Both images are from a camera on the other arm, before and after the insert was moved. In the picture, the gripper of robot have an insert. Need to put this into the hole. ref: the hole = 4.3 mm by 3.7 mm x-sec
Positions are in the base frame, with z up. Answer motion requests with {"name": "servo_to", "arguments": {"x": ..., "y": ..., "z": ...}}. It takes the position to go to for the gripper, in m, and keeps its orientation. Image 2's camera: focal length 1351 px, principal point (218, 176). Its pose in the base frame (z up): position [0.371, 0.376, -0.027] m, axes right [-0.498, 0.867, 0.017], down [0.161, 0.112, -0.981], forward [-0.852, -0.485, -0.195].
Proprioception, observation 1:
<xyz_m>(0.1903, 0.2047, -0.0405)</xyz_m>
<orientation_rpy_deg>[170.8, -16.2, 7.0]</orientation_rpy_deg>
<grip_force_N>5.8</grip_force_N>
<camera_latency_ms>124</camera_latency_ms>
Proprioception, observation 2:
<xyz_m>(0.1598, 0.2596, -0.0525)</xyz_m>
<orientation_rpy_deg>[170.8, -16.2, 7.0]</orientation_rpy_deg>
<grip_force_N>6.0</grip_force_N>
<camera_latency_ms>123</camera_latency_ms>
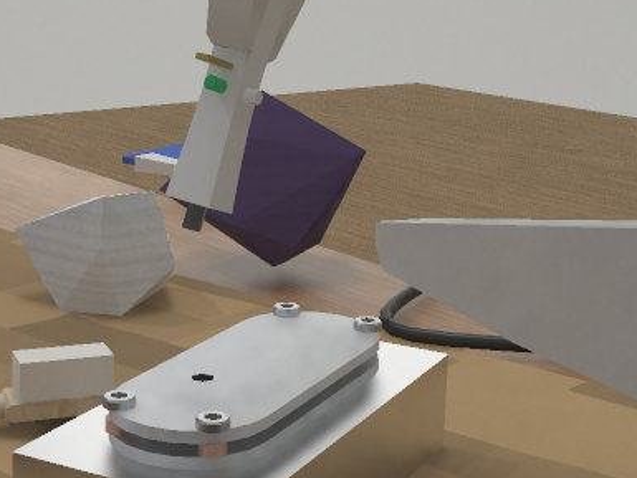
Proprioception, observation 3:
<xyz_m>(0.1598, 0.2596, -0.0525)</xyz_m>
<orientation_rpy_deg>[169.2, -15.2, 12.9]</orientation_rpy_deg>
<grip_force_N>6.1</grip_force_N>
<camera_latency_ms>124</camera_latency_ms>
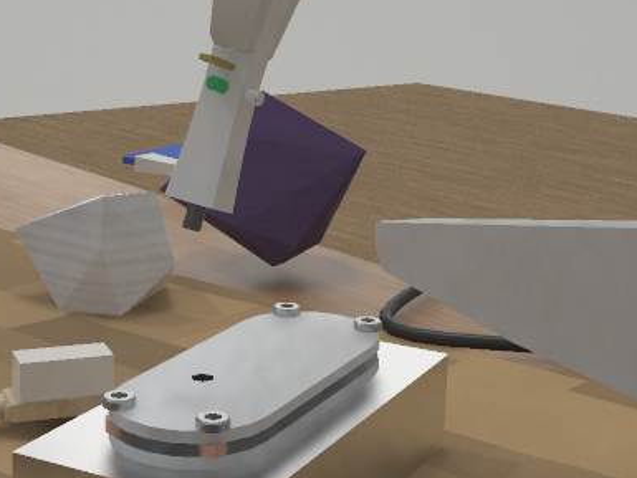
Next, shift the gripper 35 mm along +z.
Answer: {"name": "servo_to", "arguments": {"x": 0.1598, "y": 0.2596, "z": -0.0175}}
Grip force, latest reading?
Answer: 6.1 N
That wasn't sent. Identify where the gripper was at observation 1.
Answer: (0.1903, 0.2047, -0.0405)
